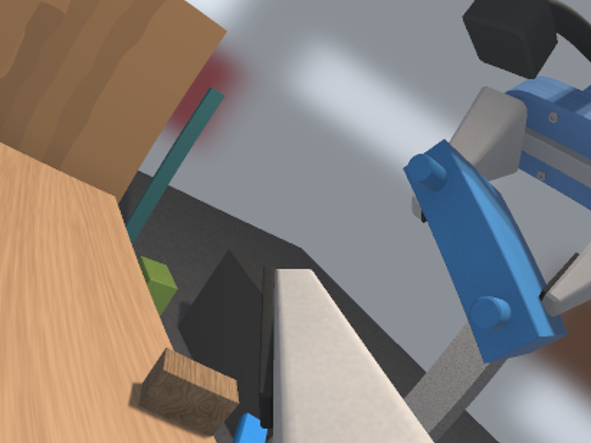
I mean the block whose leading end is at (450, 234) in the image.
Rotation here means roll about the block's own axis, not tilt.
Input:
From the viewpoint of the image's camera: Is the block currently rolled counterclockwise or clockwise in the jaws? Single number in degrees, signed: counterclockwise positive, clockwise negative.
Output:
-28
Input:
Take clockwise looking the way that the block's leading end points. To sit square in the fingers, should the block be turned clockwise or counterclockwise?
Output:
clockwise
